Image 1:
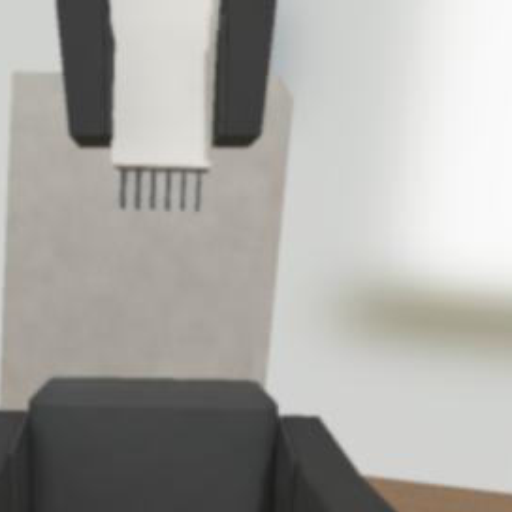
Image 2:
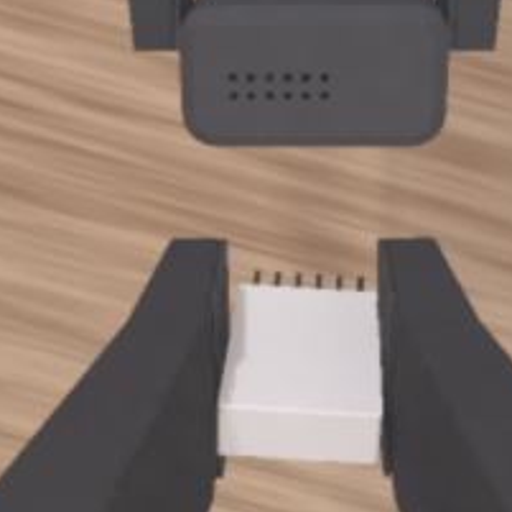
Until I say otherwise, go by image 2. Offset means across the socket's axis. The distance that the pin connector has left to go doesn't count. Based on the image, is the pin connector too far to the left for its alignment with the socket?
No
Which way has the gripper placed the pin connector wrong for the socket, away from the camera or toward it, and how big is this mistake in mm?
Away from the camera, 17 mm.
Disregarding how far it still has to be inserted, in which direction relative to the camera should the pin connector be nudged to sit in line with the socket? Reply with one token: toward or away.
toward
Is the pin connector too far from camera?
Yes
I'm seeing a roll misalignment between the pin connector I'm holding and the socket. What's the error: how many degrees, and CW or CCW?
3° CW
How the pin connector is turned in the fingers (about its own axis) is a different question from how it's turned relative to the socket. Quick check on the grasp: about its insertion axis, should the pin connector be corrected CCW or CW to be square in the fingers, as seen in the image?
CCW
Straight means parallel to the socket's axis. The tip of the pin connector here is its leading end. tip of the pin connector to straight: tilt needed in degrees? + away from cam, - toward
+3°
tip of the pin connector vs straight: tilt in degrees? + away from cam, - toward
-3°
